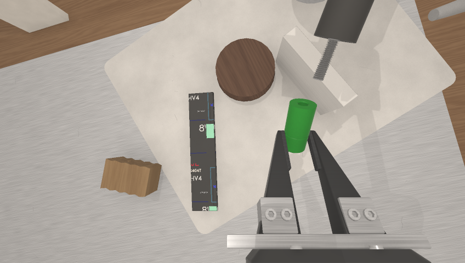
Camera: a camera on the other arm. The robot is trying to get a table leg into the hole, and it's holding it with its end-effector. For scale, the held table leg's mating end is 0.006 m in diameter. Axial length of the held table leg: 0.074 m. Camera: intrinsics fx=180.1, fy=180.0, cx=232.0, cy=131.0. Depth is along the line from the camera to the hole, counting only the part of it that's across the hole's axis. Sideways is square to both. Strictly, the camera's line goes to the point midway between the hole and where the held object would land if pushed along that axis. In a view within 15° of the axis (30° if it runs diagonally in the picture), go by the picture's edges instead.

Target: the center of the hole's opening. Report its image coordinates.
(303, 103)
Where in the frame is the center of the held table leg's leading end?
(317, 79)
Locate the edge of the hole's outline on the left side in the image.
(297, 102)
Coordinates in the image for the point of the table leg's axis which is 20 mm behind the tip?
(333, 39)
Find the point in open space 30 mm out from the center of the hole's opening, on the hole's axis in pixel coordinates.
(315, 51)
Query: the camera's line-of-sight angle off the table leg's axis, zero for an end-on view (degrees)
82
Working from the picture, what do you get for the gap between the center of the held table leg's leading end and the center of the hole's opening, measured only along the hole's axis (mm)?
16.2
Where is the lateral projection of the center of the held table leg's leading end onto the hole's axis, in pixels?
(309, 77)
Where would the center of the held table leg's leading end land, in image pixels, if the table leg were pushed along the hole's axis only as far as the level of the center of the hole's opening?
(310, 106)
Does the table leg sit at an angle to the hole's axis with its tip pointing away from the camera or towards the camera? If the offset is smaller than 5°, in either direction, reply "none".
towards
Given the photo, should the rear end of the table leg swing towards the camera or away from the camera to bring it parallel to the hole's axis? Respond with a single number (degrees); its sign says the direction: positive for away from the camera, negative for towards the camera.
-7
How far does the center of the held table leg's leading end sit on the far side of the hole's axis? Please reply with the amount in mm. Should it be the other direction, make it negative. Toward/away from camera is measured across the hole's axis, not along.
-2.0
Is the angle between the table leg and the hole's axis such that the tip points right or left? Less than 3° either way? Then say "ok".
left
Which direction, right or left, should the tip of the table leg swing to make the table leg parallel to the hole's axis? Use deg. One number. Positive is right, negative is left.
+8
